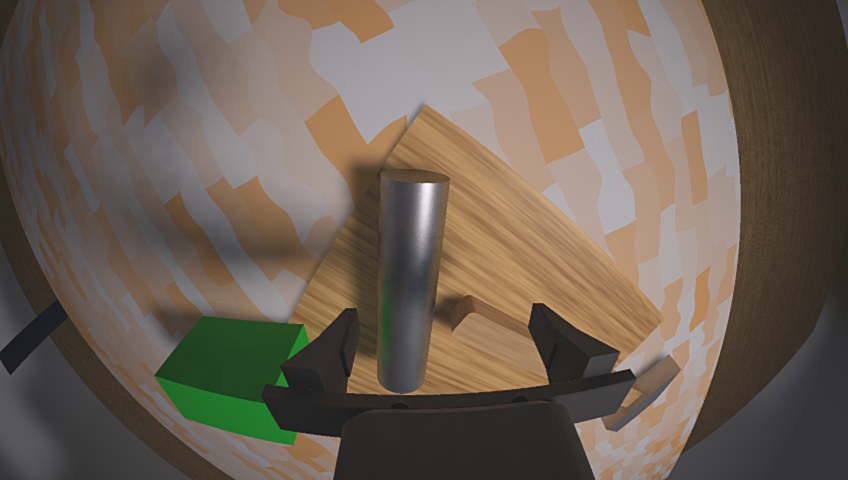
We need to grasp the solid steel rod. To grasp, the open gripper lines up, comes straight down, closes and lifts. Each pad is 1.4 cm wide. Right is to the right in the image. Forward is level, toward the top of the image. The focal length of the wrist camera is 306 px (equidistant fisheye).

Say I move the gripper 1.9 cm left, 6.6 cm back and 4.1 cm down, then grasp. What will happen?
It swings in the fingers, since they grip too far from its center of mass.
